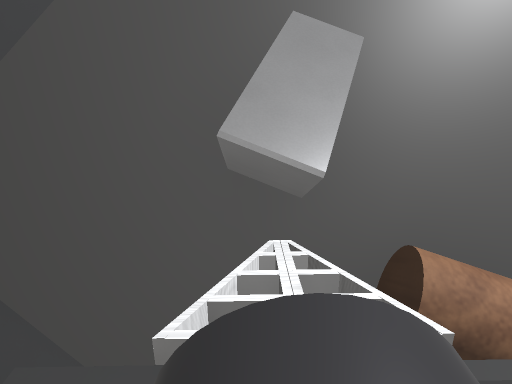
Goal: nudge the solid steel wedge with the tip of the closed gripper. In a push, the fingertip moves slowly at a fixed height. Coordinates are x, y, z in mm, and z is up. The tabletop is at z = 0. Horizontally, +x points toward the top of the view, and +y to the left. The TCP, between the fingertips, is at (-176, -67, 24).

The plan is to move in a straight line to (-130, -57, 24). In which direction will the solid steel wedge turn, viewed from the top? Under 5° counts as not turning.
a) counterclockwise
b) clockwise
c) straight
b

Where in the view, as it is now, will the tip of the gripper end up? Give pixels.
(253, 126)

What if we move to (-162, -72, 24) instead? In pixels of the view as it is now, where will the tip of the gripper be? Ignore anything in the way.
(293, 209)
